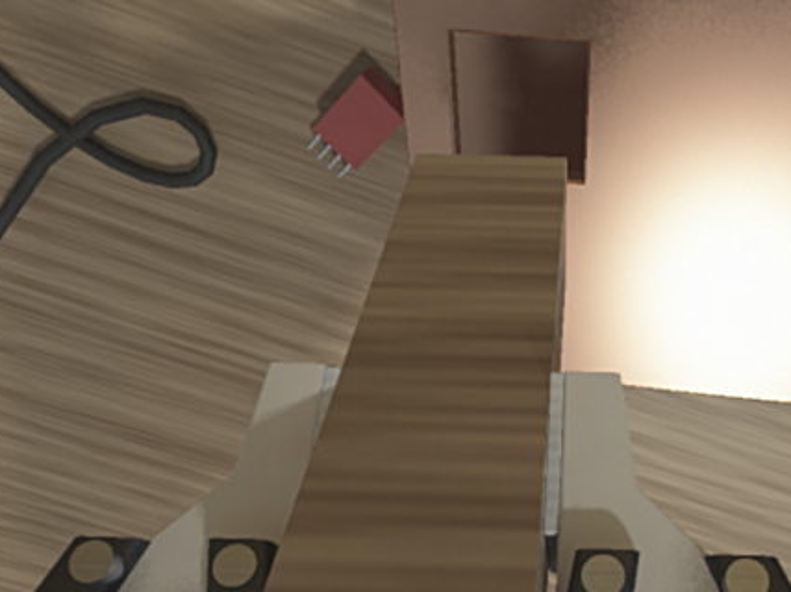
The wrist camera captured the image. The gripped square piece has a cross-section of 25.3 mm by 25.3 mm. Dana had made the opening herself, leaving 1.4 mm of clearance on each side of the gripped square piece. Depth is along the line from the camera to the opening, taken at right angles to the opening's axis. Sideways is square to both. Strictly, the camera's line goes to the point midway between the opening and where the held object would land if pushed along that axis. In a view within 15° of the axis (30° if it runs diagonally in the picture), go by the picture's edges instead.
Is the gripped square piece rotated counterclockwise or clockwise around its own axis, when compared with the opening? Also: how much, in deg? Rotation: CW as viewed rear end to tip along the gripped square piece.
counterclockwise, 1°
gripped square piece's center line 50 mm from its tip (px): (461,413)
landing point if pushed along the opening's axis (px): (529,150)
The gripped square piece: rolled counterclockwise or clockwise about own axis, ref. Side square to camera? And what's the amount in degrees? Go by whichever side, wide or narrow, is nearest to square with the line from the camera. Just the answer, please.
counterclockwise, 12°
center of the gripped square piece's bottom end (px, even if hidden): (496,220)
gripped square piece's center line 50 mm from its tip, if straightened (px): (419,382)
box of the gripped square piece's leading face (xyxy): [420, 154, 563, 279]
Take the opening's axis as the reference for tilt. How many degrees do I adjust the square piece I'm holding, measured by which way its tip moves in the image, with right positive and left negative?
8°
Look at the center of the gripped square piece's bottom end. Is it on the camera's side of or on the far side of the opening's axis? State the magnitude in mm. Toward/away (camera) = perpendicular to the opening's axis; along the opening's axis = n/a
far side, 6 mm
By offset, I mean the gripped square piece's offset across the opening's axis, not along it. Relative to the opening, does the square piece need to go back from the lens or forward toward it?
Forward toward the lens, 6 mm.
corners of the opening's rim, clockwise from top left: (447,31), (588,42), (582,182), (456,171)
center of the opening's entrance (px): (518,110)
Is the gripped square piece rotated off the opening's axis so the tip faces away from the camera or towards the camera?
towards
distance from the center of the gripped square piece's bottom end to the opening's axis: 8 mm
